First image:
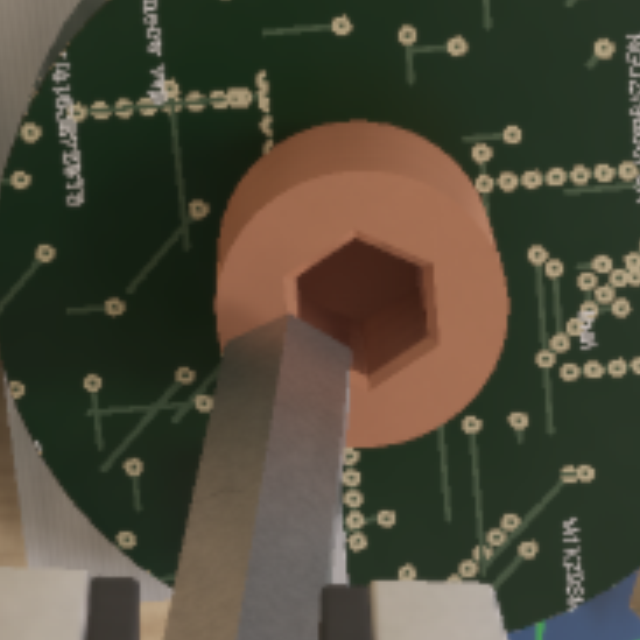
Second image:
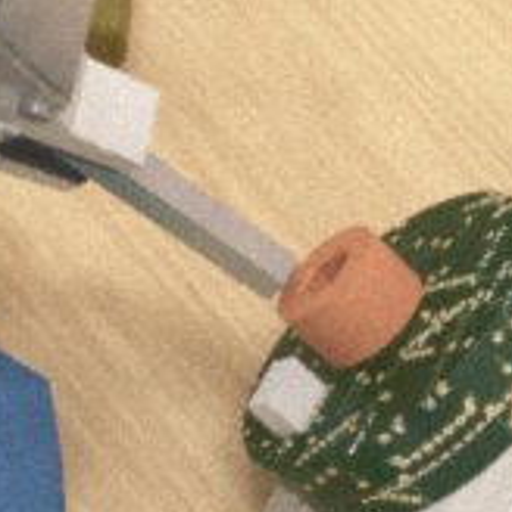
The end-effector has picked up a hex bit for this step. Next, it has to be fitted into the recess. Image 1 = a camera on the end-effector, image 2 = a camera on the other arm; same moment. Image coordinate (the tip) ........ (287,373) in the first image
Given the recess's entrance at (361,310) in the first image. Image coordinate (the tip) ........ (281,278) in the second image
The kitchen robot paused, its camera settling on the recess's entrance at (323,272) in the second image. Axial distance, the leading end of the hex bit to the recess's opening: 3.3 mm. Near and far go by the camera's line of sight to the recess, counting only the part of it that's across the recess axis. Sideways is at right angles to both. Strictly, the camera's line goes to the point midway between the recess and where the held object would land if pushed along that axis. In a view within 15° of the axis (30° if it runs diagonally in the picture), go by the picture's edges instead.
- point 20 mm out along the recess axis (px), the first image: (375,429)
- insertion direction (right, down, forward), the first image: [0.04, -0.24, 0.97]
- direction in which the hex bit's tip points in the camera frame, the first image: [0.12, -0.34, 0.93]
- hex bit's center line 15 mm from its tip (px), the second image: (206,226)
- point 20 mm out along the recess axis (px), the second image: (235,188)
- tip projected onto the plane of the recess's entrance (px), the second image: (295,291)
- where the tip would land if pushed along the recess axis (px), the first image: (287,355)
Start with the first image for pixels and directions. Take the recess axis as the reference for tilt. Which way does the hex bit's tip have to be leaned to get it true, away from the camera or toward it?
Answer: Away
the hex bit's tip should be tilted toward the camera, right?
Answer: no
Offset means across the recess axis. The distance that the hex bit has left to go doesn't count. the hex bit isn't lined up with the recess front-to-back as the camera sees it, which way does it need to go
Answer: forward, toward the camera
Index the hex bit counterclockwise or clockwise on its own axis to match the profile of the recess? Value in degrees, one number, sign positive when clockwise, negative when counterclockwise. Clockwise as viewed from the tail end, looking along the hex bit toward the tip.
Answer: -7.0
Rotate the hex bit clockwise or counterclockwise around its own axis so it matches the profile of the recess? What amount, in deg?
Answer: 7.0 degrees counterclockwise
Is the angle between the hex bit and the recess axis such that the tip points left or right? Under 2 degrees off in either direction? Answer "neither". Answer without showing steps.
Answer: right
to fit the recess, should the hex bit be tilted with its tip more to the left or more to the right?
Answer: left
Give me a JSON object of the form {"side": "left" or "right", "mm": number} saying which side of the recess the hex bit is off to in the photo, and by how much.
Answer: {"side": "left", "mm": 5}
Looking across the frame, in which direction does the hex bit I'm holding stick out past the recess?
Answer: To the left.
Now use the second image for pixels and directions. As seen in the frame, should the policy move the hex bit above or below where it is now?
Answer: Above
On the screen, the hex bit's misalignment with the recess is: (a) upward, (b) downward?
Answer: (b) downward
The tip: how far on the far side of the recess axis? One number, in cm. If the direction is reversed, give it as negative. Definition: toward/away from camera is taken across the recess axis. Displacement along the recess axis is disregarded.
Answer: 0.3
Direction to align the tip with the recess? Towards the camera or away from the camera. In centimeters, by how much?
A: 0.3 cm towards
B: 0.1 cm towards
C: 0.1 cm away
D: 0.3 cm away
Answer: A
